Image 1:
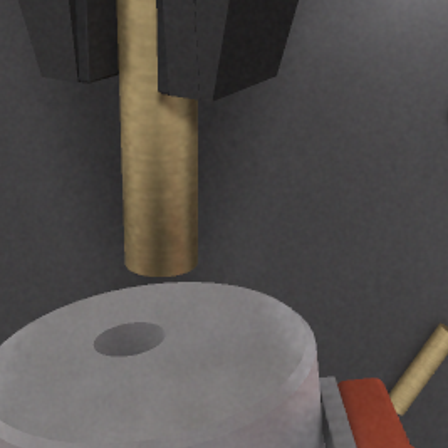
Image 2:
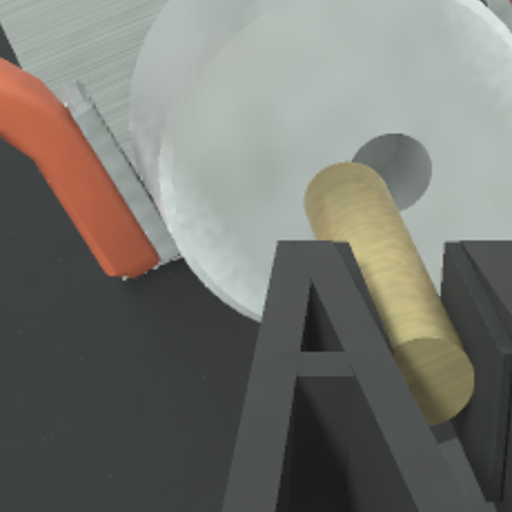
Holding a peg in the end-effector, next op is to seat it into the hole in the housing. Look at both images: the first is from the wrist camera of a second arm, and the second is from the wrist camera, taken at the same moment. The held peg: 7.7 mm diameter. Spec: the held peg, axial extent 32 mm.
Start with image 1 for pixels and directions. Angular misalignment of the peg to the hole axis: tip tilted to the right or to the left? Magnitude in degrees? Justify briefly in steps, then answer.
Tip at [161, 261]
10 mm back along its center line: [160, 171]
If it were straight, that would be at [149, 171]
The difference has a component of 10.5 px to the right
At about 9.84 px/mm, that's 10.5 / 9.84 = 1.1 mm
Its rear end leans asin(1.1 / 10) = 6° that way, so its tip points to the left
Answer: 6° left
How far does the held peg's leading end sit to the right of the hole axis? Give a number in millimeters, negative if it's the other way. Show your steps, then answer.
Tip at [161, 261], hole at [129, 338]
Gap along the axis ≈ 11.8 mm
Pushed straight in, it lands at [175, 361]
Its miss has a component of 42.1 px to the right
Scale that way ≈ 8.92 px/mm
Offset = 42.1 / 8.92 = 4.7 mm
Answer: 4.7
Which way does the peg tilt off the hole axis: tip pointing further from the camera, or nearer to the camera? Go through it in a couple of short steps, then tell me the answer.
If it were straight, the peg would be seen about 68° from end-on
It's seen about 66° from end-on
Its rear end leans 68 - 66 = 2° nearer to the camera, so its tip points further from the camera
Answer: Further
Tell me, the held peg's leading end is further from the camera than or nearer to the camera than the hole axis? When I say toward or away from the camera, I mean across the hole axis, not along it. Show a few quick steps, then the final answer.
Image 1: tip at [161, 261], hole at [129, 338]
Image 2: tip at [346, 200], hole at [390, 173]
Let g be the gap along the axis, d the offset away from image 1's camera, and s the offset to the right in image 1
s ≈ 4.7 mm
In image 1 it looks 7.4 mm out along the axis: 0.9 g + 0.44 d - 0.01 s = 7.4
In image 2 it looks -0.5 mm out along the axis: 0.49 g + 0.87 d - 0.01 s = -0.5
Solving: g = 11.8 mm, d = -7.1 mm
Answer: Nearer
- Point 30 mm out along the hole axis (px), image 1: [90, 86]
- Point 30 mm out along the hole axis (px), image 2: [504, 315]
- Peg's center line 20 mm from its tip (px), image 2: [392, 308]
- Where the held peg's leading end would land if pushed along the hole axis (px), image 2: [309, 150]
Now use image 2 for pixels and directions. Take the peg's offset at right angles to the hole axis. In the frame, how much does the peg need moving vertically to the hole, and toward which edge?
2.8 mm, toward the bottom edge
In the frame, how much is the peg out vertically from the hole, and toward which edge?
2.8 mm, toward the top edge
